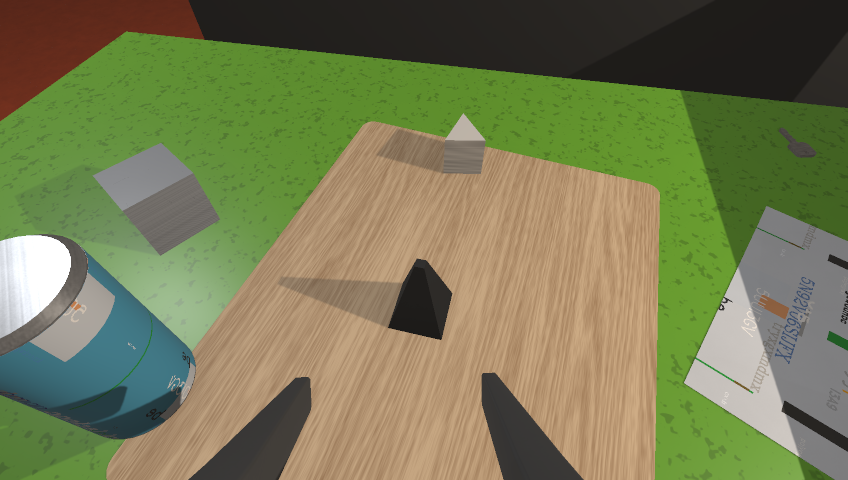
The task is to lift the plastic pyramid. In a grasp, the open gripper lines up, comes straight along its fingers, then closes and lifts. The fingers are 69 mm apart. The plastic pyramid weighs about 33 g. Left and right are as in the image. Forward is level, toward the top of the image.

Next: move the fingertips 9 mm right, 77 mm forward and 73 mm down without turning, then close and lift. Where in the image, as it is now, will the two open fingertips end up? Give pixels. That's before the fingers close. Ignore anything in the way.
(368, 310) and (473, 308)

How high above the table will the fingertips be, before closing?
30 mm

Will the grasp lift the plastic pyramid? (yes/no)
no

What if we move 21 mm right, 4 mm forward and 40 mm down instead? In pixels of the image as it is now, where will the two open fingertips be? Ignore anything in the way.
(372, 410) and (514, 407)

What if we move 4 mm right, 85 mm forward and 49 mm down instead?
(356, 279) and (467, 277)

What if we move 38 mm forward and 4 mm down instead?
(326, 313) and (473, 310)

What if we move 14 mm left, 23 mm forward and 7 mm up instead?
(284, 331) and (446, 328)
